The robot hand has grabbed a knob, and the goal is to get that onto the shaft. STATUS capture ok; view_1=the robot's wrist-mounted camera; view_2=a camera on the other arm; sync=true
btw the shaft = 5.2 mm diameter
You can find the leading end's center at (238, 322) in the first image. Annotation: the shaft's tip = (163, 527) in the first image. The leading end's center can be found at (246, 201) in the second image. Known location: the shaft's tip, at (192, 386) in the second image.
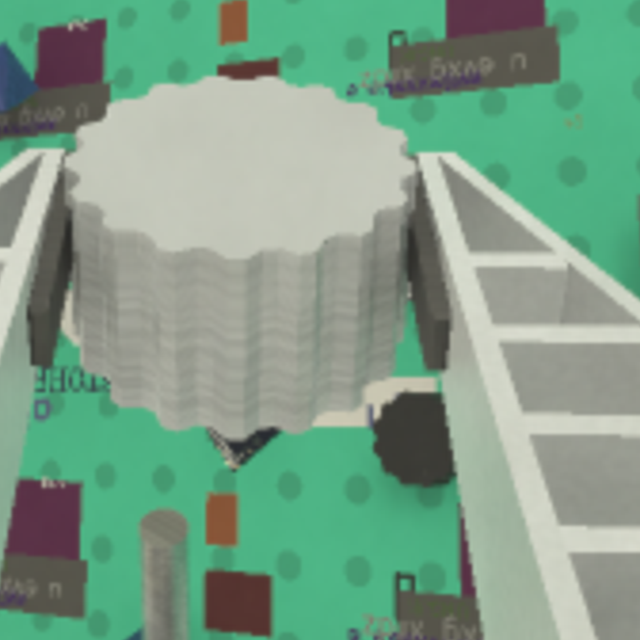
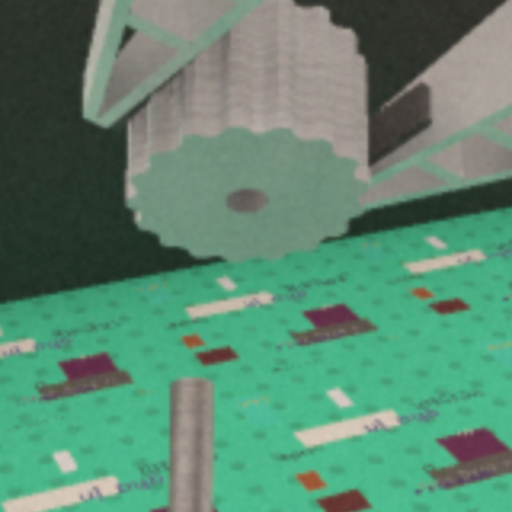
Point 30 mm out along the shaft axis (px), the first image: (157, 292)
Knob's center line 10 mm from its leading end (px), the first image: (239, 233)
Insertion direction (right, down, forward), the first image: [0.00, 0.90, 0.44]
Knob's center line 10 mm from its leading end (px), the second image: (246, 132)
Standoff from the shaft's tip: 27.1 mm
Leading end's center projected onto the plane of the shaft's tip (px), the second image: (246, 399)
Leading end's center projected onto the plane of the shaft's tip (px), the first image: (236, 533)
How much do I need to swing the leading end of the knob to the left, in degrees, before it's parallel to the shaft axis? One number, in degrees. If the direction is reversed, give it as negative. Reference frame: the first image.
0
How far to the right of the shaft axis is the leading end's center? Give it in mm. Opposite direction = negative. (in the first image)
7.5
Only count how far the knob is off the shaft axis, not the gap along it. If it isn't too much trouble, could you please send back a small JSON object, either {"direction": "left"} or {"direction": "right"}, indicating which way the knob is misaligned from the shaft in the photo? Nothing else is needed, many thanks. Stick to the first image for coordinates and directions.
{"direction": "right"}
